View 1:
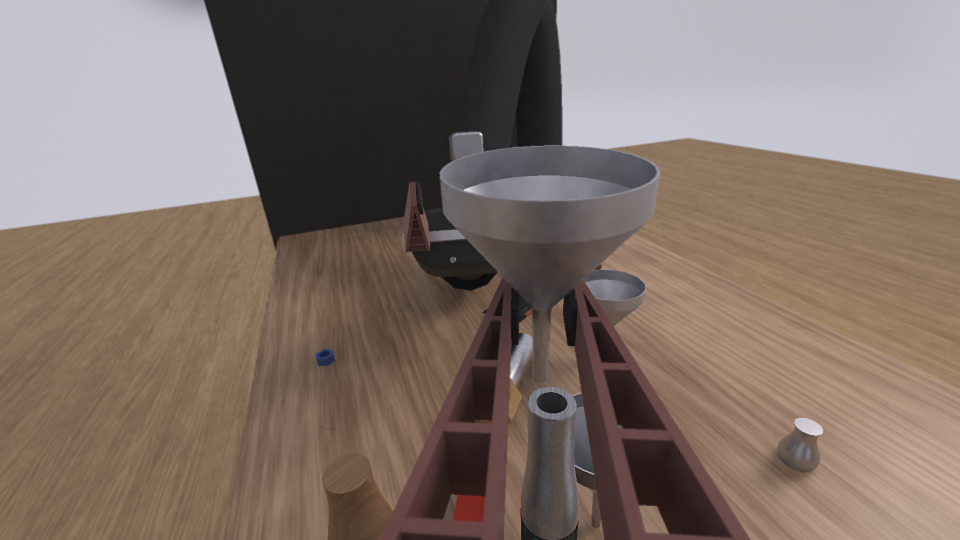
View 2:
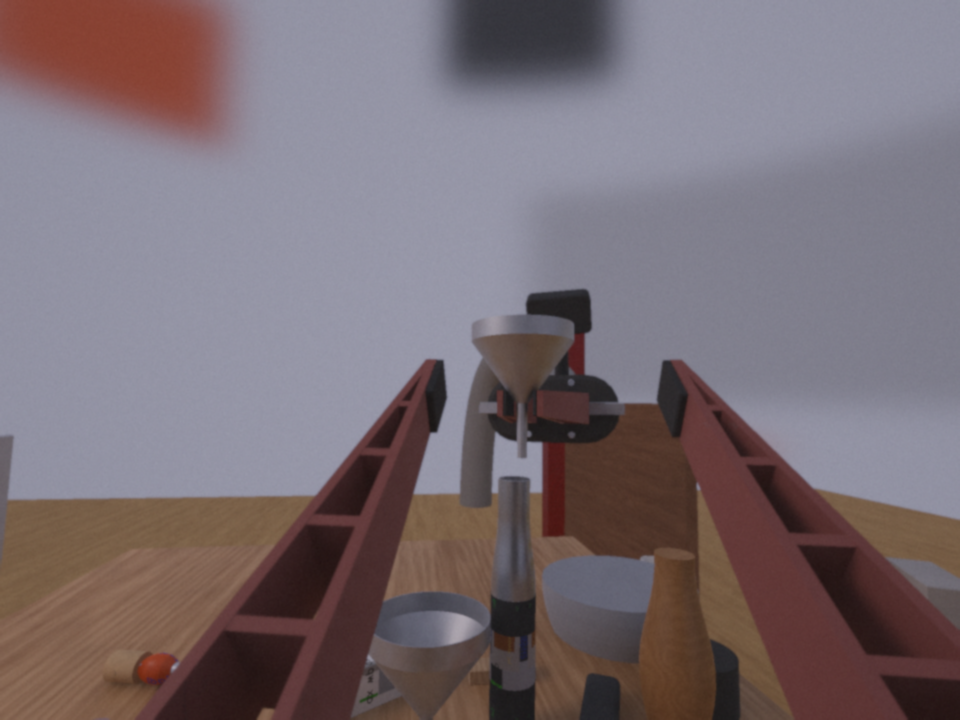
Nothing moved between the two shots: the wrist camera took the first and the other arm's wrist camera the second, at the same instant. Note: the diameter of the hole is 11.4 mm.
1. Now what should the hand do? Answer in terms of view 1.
Tilt the grasped workpiece's top 2° farther from the camera, pivoting on its tip. Shift the grasped workpiece 4.4 mm right. Then slide it straight in.
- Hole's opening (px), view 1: (551, 402)
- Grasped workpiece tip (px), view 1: (540, 377)
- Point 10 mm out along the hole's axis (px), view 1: (552, 381)
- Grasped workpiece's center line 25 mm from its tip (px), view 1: (541, 320)
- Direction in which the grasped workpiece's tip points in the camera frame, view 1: [0.05, 0.88, 0.47]
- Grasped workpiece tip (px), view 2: (522, 457)
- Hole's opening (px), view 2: (514, 478)
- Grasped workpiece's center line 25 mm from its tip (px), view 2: (522, 413)
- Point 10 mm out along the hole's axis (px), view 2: (514, 460)
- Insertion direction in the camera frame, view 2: [-0.02, 1.00, -0.09]
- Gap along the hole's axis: 11.6 mm
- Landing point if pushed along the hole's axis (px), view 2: (521, 478)
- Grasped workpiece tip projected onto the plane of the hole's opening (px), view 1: (539, 402)

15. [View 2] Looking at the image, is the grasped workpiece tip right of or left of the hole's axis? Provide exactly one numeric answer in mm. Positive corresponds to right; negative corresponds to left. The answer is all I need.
+4.3

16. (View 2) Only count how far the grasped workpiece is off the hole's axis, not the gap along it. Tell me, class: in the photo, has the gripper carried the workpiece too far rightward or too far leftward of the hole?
It has carried it too far rightward.
